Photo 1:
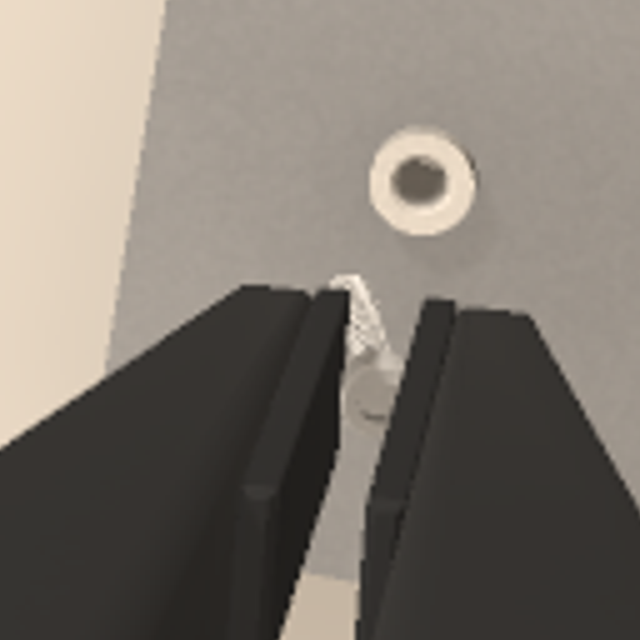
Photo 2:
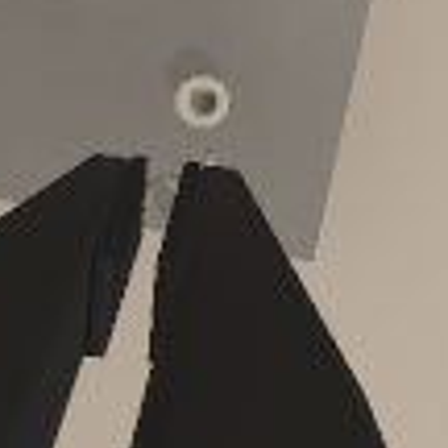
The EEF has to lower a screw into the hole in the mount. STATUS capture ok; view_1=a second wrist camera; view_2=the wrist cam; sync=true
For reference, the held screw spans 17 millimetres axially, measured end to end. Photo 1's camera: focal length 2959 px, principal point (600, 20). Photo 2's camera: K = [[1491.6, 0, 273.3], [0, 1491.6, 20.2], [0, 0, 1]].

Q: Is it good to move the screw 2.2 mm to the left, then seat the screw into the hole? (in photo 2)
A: Not yet. Swing the screw's rear end 13 degrees to the right, pivoting on its tip. Then make that move, and slide it straight in.
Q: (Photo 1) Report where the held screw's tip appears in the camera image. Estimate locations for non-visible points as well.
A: (348, 295)
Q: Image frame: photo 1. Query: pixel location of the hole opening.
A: (421, 185)
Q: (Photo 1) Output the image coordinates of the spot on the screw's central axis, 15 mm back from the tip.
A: (376, 388)
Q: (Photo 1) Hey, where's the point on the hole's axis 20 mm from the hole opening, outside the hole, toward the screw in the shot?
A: (391, 279)
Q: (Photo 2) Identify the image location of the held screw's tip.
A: (205, 158)
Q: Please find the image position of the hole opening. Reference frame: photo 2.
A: (202, 101)
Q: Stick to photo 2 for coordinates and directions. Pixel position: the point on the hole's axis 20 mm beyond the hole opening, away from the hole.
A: (189, 146)
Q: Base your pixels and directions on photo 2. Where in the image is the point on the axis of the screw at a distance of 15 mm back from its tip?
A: (165, 195)
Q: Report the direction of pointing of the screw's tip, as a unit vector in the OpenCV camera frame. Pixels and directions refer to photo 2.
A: [0.25, -0.19, 0.95]
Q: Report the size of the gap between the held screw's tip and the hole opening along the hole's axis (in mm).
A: 23.9 mm
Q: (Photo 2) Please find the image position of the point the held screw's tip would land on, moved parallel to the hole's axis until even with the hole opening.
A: (218, 103)
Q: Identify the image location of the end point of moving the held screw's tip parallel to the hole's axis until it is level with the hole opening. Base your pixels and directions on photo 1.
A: (389, 180)
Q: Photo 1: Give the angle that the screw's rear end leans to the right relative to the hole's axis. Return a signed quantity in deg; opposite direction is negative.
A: 12
